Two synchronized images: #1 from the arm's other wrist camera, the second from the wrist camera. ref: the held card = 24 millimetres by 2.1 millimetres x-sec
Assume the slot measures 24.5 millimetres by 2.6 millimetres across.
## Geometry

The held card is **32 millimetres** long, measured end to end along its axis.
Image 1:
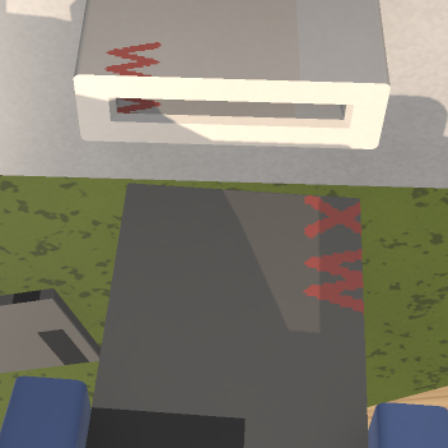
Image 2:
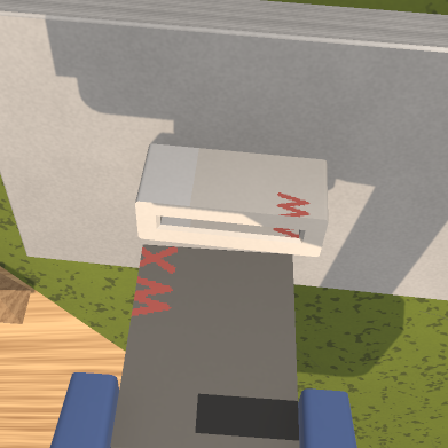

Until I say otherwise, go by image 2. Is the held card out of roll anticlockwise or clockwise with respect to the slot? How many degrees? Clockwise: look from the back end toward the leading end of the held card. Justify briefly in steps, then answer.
Across its leading end, its midline runs from [143, 247] to [291, 257]
Matched to the slot, that would run from [143, 247] to [291, 257]
So it's rolled about 0°
=> 0°
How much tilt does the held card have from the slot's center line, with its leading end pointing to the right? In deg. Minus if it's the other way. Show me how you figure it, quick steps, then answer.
Leading end at [217, 252]
30 mm back along its center line: [205, 441]
If it were straight, that would be at [195, 441]
The difference has a component of 10.3 px to the right
At about 7.72 px/mm, that's 10.3 / 7.72 = 1.3 mm
Its back end leans asin(1.3 / 30) = 2° that way, so its leading end points to the left
=> -2
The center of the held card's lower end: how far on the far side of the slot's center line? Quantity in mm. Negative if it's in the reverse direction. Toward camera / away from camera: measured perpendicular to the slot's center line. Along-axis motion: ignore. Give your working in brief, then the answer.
Image 2: leading end at [217, 252], slot at [229, 229]
Image 1: leading end at [243, 195], slot at [230, 113]
Let g be the gap along the axis, d the offset away from image 2's camera, and s the offset to the right in image 2
s ≈ -1.6 mm
In image 2 it looks 3.8 mm out along the axis: 0.8 g + 0.6 d + 0.01 s = 3.8
In image 1 it looks 8.5 mm out along the axis: 0.76 g - 0.65 d - 0.02 s = 8.5
Solving: g = 7.7 mm, d = -4.0 mm
=> -4.0
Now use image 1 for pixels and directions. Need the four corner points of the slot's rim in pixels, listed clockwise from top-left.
[114, 101], [347, 108], [344, 124], [116, 117]
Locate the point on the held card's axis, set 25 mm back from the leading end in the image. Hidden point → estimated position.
[228, 432]
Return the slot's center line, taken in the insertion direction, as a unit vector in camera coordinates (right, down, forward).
[0.02, -0.73, 0.68]
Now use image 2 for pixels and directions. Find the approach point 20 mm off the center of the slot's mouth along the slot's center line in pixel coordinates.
[218, 333]
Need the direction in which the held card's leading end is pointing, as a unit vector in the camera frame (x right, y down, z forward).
[0.07, -0.73, 0.68]
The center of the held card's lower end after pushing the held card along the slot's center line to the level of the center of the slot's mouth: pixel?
[221, 214]
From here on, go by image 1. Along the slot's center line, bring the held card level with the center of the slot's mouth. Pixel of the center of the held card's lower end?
[243, 137]
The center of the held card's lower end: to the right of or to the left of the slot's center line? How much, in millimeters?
right, 1.4 mm
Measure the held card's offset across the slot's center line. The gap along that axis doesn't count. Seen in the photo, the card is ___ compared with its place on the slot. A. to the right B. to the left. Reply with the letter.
A
